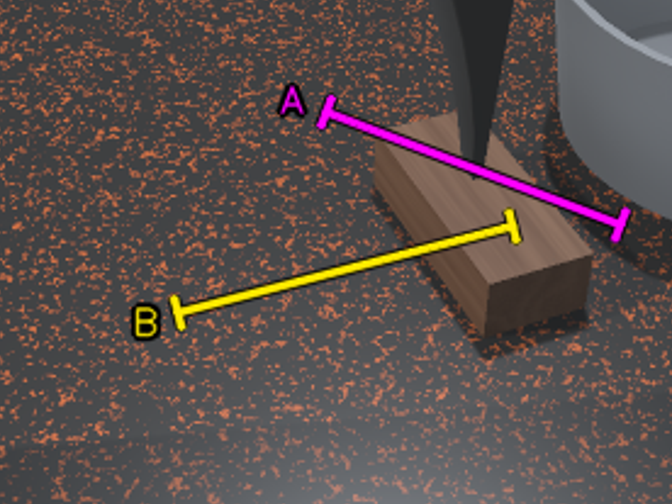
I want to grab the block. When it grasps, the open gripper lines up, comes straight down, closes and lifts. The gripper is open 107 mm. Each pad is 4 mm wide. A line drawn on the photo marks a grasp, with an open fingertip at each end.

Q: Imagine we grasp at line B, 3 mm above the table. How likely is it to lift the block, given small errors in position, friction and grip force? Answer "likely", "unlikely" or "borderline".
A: unlikely
